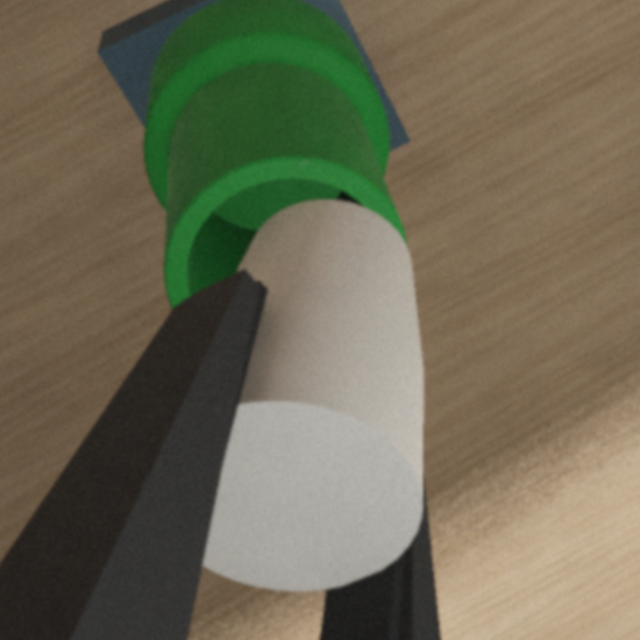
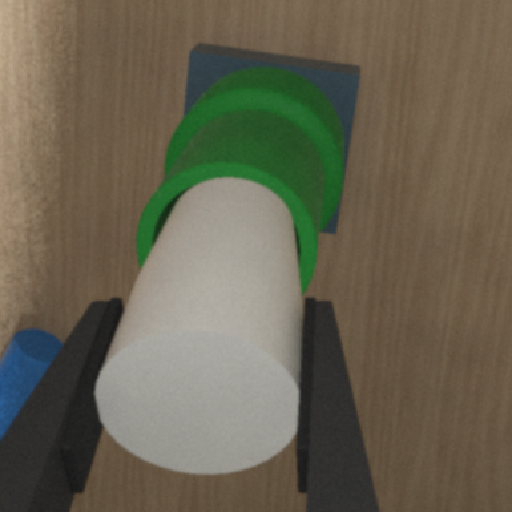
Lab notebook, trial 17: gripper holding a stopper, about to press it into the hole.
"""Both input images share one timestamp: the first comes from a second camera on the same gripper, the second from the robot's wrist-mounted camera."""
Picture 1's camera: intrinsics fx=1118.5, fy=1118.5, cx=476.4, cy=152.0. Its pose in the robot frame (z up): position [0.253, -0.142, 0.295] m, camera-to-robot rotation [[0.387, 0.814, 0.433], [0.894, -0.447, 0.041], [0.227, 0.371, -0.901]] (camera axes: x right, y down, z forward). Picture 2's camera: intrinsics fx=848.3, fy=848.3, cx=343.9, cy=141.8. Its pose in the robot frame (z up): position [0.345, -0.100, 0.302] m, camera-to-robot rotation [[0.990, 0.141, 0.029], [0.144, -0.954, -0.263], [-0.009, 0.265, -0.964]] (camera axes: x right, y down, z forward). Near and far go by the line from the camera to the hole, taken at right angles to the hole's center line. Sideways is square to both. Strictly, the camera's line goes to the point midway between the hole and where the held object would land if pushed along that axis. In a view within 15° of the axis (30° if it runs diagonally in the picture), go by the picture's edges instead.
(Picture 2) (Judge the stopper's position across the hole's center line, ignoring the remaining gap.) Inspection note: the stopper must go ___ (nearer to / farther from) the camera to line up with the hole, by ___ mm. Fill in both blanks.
Farther from, 6 mm
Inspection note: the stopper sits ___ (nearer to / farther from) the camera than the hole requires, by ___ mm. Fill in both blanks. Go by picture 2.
Nearer to, 6 mm
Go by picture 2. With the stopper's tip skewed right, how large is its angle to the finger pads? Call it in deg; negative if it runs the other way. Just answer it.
0
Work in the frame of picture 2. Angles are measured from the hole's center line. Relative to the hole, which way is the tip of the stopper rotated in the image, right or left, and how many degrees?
Left, 6 degrees
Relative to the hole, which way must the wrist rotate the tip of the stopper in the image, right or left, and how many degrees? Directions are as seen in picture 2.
Right, 6 degrees
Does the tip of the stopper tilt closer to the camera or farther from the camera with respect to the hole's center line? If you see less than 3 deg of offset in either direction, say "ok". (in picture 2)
Closer
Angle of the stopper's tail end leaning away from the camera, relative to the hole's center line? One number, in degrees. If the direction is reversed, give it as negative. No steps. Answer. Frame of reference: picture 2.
14
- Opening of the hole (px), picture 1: [289, 269]
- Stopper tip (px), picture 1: [330, 267]
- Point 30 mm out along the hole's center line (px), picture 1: [307, 380]
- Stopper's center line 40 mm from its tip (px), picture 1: [292, 471]
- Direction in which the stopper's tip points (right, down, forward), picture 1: [0.00, -0.51, 0.86]
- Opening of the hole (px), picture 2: [226, 249]
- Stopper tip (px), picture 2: [232, 228]
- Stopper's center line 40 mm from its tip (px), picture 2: [203, 384]
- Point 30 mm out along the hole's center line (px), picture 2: [200, 319]
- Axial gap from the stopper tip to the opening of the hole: 3 mm
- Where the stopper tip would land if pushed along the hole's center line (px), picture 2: [234, 222]
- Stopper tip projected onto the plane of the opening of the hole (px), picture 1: [328, 257]
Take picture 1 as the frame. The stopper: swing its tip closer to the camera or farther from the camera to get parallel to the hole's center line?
Farther
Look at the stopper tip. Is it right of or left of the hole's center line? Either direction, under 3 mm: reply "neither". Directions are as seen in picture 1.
Right
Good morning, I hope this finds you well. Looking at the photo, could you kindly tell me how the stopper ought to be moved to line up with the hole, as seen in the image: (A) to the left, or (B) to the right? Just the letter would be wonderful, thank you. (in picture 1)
A
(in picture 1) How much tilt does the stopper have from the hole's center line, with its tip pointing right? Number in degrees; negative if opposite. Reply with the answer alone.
14
